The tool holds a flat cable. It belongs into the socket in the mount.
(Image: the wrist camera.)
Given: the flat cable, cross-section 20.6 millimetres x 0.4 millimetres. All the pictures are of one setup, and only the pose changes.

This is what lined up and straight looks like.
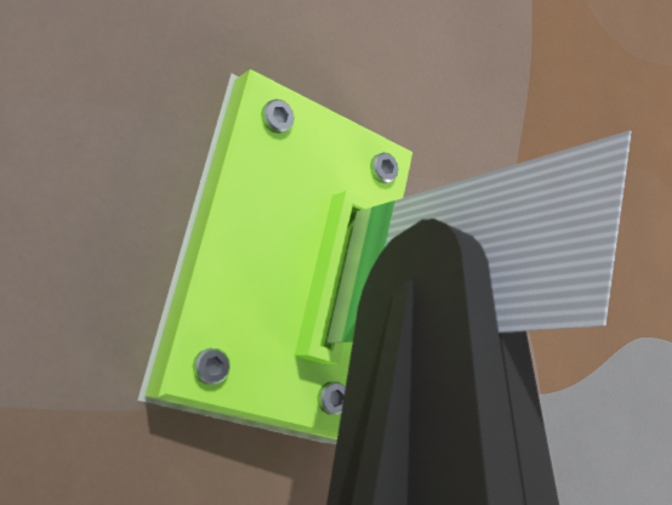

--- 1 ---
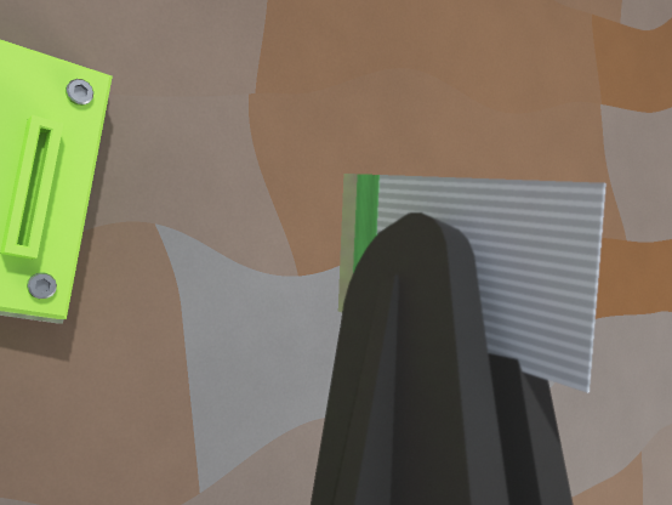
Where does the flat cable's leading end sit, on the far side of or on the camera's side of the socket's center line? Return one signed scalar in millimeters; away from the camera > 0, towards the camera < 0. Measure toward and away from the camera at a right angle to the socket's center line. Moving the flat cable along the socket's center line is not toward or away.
24.6

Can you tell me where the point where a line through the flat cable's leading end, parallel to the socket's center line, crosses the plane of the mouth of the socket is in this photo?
(201, 263)

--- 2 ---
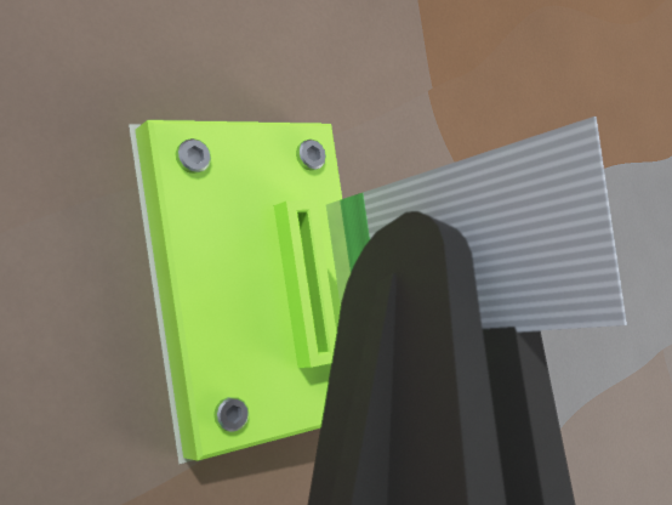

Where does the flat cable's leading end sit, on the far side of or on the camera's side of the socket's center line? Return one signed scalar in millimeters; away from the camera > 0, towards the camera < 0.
0.3

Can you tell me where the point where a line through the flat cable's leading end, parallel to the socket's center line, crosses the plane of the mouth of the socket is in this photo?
(314, 277)
